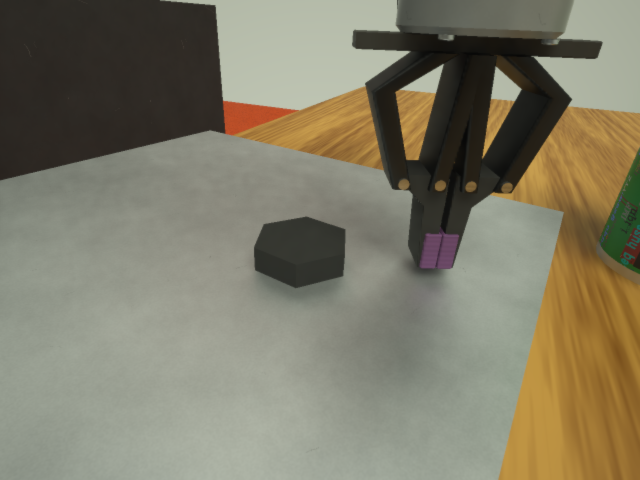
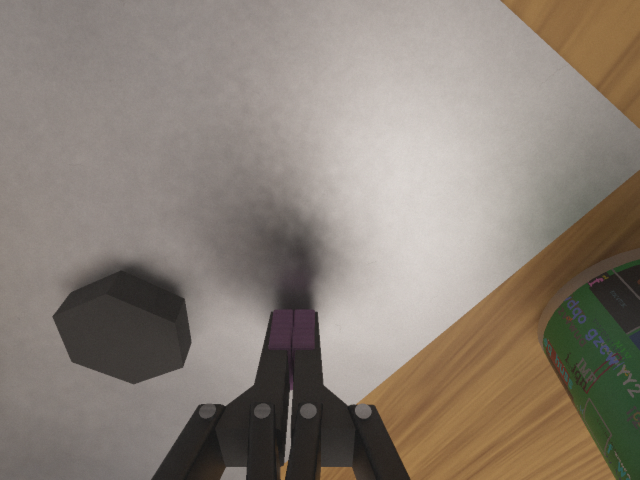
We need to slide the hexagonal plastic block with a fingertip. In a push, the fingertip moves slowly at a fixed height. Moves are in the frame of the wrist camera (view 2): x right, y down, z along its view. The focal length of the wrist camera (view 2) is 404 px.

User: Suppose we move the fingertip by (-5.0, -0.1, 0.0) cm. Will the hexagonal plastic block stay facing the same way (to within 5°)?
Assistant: Yes.
